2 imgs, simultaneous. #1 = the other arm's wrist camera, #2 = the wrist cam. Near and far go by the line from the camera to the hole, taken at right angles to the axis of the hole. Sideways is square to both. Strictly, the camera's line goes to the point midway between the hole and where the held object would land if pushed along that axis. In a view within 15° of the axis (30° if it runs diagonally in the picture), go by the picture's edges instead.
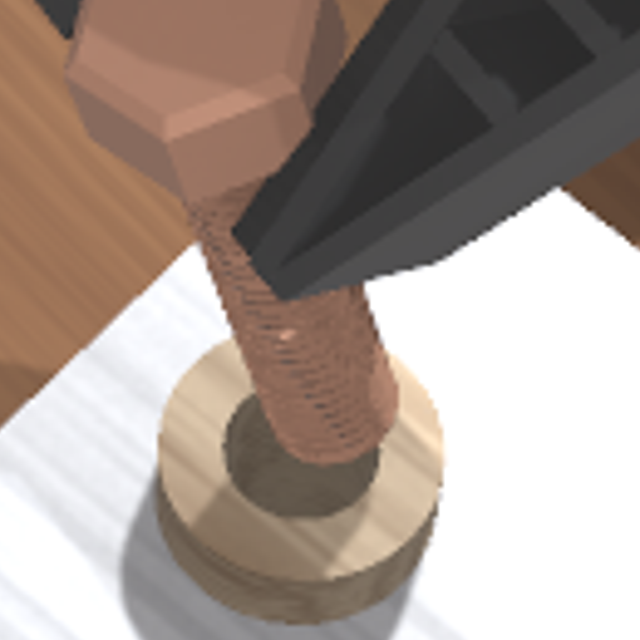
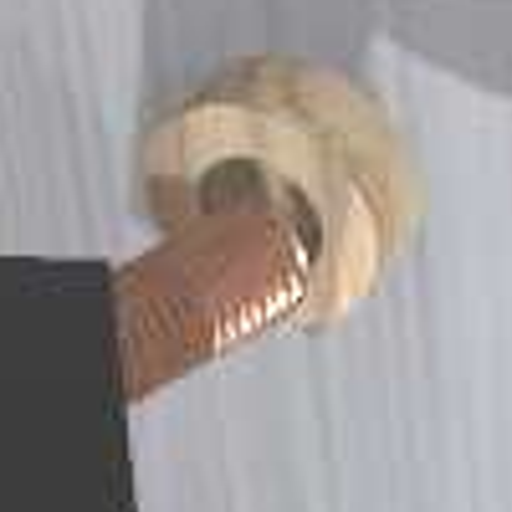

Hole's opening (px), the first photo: [301, 449]
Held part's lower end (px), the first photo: [334, 408]
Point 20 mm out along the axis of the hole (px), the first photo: [319, 286]
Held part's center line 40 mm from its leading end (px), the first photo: [194, 20]
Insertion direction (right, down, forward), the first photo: [-0.02, 0.47, 0.88]
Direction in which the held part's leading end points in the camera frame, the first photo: [0.21, 0.50, 0.84]
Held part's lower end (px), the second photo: [261, 259]
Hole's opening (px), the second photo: [258, 217]
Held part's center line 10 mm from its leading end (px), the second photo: [161, 315]
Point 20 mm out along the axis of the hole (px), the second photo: [90, 397]
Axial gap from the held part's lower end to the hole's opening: 3 mm
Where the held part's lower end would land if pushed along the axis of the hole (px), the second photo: [286, 231]
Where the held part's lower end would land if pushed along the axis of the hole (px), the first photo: [331, 433]
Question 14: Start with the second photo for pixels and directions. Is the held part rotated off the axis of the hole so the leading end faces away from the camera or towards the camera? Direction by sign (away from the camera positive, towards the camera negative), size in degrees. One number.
5
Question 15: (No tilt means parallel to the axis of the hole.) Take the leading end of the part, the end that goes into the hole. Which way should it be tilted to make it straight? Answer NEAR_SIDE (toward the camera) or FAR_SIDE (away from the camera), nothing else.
NEAR_SIDE
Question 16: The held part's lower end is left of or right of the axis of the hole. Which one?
Right
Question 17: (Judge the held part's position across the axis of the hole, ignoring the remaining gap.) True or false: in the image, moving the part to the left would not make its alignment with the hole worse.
True
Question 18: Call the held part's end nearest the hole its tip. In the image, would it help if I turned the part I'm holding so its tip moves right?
No
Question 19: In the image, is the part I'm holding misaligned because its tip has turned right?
Yes
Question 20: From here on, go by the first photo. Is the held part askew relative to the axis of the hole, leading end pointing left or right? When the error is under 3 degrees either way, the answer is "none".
Right
